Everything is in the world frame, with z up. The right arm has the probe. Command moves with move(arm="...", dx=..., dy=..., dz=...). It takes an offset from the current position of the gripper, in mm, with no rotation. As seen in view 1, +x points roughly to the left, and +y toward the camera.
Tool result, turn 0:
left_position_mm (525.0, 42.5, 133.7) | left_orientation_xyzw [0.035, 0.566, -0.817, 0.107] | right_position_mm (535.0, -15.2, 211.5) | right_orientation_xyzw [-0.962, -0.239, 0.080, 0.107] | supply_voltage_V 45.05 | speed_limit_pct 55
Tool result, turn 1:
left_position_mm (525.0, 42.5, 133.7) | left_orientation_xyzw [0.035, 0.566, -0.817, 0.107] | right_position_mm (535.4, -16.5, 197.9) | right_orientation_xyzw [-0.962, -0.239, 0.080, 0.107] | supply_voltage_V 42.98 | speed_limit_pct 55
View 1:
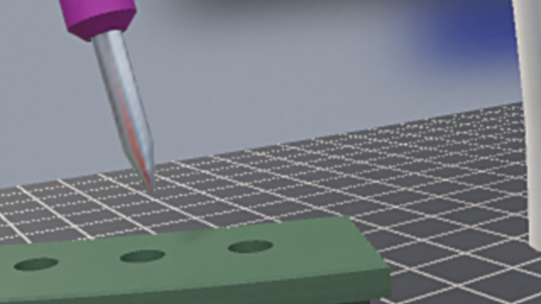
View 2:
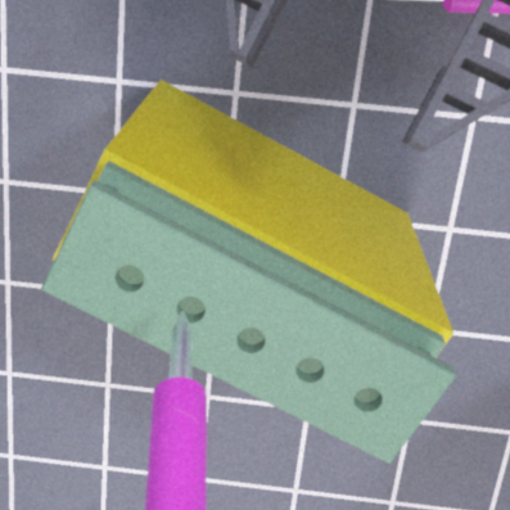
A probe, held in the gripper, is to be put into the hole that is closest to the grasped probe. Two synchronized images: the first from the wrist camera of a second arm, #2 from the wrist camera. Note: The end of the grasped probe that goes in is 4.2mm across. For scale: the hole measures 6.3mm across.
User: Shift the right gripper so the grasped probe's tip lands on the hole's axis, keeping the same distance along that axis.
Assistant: move(arm="right", dx=2.5, dy=-2.8, dz=0.0)
